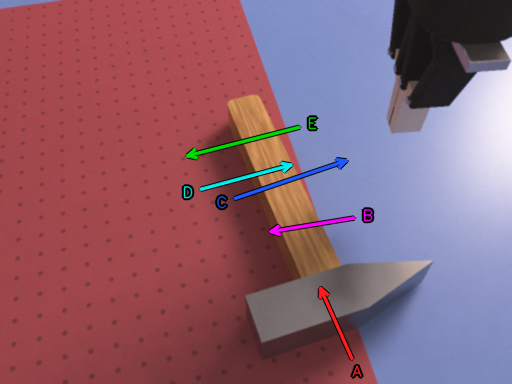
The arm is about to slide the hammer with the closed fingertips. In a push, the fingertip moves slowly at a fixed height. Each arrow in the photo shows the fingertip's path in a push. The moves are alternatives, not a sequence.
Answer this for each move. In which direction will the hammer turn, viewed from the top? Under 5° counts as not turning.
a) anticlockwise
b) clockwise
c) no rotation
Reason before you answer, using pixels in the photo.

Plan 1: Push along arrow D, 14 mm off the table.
Center of mass: (321, 292)
Path: (201, 189) to (290, 165)
Looking along the push, its line passes 97 mm left of the center of mass.
Pushing on the left turns it clockwise.
Answer: b

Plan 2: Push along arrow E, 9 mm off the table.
Center of mass: (321, 292)
Path: (299, 127) to (187, 155)
Looking along the push, its line passes 133 mm right of the center of mass.
Pushing on the right turns it counterclockwise.
Answer: a

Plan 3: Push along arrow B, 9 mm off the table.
Center of mass: (321, 292)
Path: (353, 218) to (271, 231)
Looking along the push, its line passes 50 mm right of the center of mass.
Pushing on the right turns it counterclockwise.
Answer: a
